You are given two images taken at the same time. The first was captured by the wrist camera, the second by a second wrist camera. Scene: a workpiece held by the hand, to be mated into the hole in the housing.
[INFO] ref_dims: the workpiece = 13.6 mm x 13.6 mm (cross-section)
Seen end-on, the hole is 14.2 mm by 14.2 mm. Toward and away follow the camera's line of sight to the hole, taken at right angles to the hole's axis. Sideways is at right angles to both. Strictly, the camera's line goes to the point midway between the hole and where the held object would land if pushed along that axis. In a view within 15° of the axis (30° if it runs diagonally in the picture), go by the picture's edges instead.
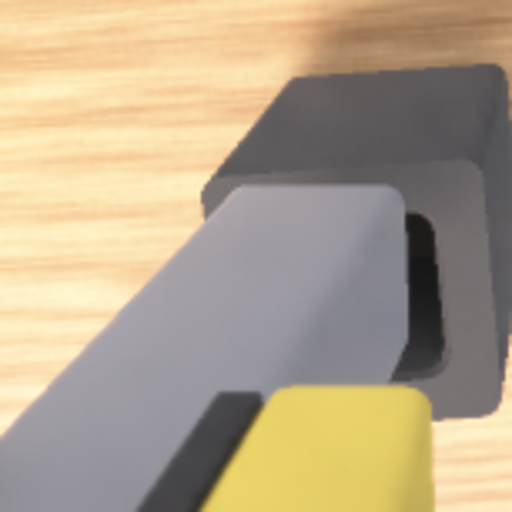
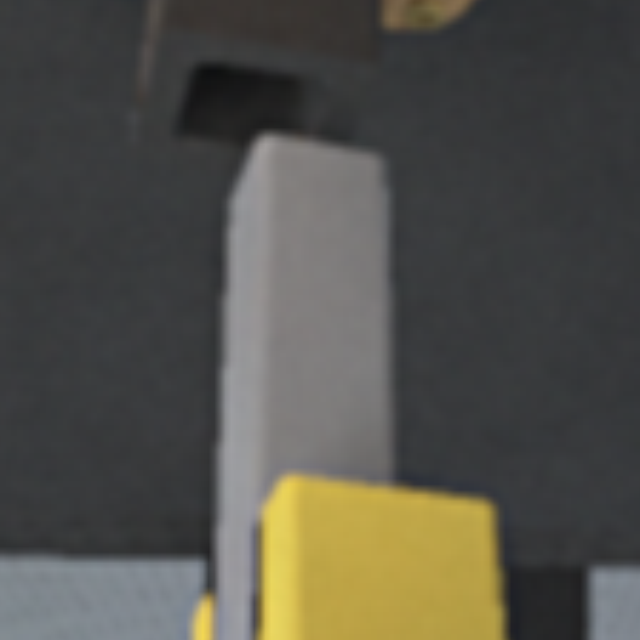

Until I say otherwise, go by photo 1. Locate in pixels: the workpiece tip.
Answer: x=319, y=268

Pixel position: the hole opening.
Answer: x=354, y=299

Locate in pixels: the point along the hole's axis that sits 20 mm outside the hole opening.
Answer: x=305, y=419

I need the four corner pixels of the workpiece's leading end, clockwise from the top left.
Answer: x=227, y=184, x=404, y=184, x=410, y=351, x=236, y=351

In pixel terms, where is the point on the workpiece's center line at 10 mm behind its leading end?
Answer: x=283, y=322

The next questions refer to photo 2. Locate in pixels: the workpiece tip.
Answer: x=307, y=183

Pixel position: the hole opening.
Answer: x=250, y=113

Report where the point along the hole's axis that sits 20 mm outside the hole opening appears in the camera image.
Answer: x=238, y=269

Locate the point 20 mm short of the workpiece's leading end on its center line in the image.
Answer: x=305, y=344

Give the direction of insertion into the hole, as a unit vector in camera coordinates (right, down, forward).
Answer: [0.04, -0.94, 0.34]

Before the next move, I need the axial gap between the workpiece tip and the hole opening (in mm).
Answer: 8.5

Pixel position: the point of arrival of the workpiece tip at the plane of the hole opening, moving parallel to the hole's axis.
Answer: x=310, y=119

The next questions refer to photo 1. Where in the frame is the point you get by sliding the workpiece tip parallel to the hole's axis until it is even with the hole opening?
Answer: x=339, y=228

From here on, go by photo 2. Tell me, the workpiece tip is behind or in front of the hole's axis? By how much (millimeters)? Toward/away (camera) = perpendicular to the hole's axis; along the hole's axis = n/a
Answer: 0.5 mm behind

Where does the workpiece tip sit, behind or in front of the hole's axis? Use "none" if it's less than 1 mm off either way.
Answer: none

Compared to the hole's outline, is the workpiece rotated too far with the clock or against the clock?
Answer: with

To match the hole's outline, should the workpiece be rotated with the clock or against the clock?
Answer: against

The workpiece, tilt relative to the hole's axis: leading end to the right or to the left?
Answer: Left

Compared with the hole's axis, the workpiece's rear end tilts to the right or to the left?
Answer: Right

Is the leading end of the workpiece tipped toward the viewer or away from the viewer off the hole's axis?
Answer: Away

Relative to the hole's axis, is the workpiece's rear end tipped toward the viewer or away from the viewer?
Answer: Toward

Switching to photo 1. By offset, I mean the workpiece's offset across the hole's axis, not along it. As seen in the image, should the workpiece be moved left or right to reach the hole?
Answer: Right

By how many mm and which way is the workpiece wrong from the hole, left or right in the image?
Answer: 3.5 mm left
